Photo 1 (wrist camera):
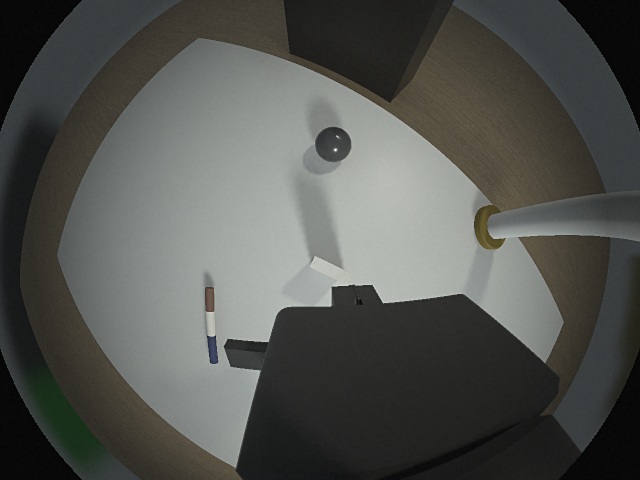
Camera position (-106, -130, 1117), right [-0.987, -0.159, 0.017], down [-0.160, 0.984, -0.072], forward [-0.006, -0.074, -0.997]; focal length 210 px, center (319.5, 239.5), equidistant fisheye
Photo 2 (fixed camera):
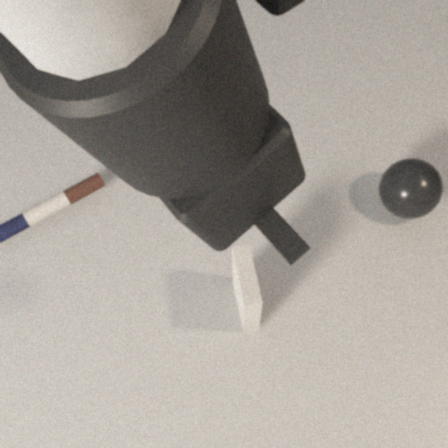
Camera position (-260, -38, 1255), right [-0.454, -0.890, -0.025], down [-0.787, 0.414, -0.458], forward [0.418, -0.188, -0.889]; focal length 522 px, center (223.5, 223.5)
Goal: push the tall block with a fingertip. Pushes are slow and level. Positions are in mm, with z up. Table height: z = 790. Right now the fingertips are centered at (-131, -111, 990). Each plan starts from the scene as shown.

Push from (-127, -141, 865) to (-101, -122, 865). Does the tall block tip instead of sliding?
Yes.

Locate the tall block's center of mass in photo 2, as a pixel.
(246, 290)

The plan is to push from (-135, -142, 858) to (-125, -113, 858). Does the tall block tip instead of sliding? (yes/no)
yes

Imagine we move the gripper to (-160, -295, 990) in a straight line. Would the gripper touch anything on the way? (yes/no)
no

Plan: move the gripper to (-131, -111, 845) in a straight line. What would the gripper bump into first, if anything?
The tall block

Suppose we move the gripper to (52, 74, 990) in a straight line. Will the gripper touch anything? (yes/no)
no

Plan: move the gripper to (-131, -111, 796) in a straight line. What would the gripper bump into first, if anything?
The tall block
